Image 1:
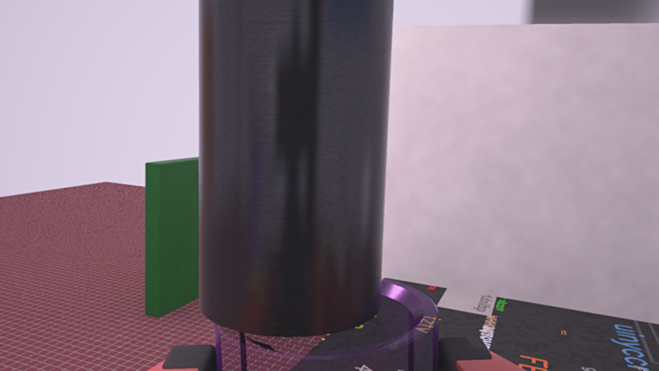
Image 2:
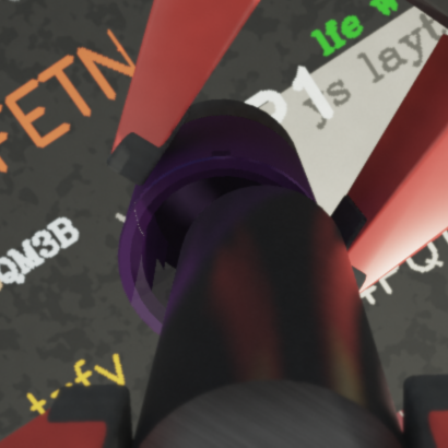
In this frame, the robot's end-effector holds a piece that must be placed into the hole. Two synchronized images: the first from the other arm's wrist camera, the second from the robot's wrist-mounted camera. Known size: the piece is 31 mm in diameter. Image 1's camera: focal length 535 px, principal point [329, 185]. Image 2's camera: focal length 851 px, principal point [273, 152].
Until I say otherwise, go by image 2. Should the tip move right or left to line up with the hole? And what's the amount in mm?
Left, 7.0 mm
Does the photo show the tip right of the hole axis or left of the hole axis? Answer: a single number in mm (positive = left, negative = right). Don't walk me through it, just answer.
-7.0
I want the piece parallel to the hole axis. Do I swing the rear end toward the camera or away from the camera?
Away
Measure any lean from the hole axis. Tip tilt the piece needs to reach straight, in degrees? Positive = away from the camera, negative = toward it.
-2°
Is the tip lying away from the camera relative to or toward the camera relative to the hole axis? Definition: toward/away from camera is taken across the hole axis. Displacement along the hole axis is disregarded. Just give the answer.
Away
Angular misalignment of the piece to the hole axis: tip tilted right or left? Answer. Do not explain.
Right
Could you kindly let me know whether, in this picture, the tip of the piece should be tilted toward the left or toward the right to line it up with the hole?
The tip should be tilted toward the left.
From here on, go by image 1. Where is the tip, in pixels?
[290, 300]
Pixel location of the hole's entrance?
[326, 306]
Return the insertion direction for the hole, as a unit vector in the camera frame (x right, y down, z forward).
[0.02, 0.99, 0.14]
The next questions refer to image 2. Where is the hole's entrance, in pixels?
[225, 259]
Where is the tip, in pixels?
[263, 266]
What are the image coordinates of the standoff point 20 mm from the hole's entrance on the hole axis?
[227, 304]
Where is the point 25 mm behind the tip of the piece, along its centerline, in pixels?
[265, 323]
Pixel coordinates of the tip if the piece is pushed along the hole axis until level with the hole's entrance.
[262, 260]
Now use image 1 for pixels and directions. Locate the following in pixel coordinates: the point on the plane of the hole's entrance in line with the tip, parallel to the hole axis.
[291, 314]
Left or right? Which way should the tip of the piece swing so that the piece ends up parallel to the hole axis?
Right
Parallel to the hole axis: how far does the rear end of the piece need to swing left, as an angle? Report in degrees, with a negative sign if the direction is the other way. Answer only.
3
